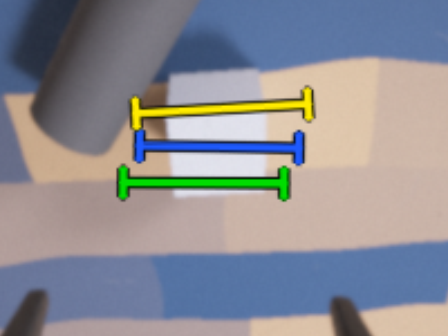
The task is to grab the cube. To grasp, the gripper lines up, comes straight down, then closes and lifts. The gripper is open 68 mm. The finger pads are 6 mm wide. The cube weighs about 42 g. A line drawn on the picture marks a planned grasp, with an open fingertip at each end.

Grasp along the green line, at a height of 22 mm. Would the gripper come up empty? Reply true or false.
true
